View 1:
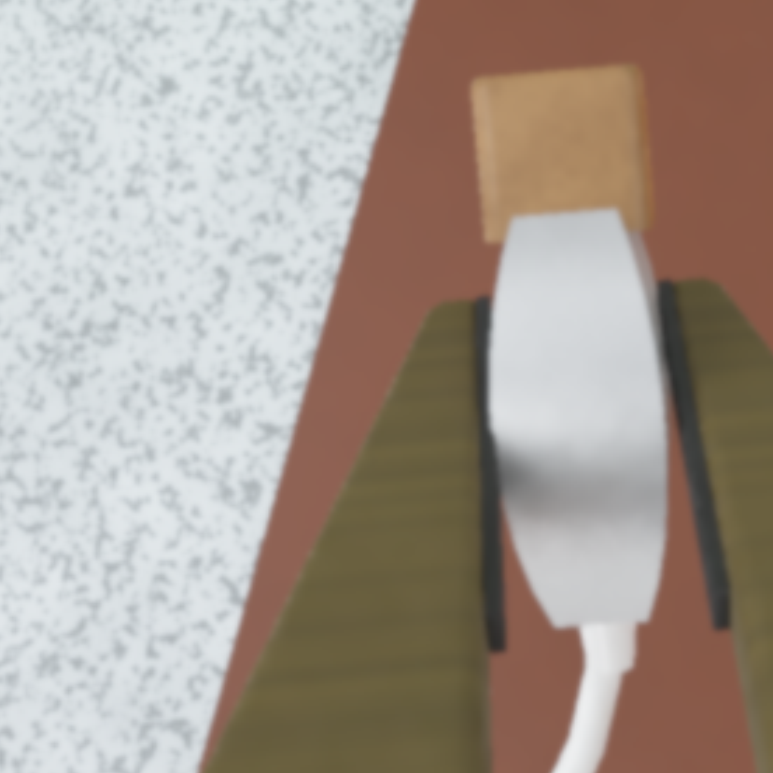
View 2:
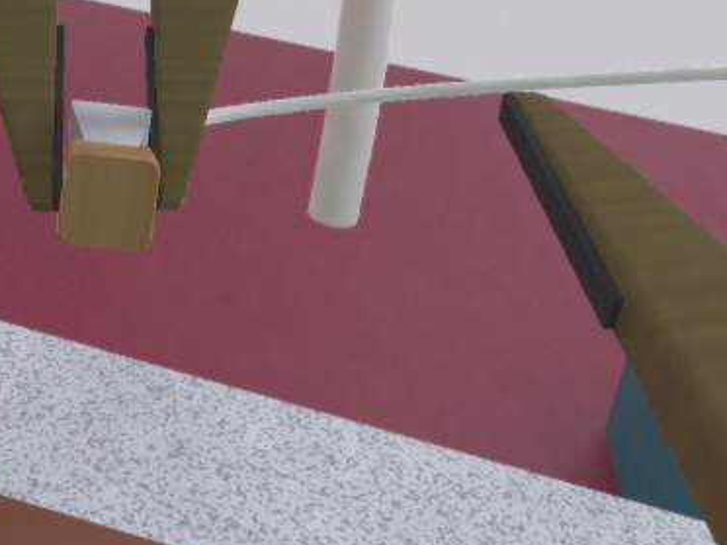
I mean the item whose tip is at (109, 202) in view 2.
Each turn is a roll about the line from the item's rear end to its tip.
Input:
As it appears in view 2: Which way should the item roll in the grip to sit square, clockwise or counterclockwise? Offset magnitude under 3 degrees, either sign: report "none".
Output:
counterclockwise
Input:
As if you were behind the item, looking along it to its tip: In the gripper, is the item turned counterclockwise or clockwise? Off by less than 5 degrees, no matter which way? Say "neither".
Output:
counterclockwise
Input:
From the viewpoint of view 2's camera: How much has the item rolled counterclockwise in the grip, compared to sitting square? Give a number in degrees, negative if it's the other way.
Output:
-6
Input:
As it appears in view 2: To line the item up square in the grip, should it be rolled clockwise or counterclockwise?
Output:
counterclockwise
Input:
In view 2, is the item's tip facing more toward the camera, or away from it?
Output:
toward
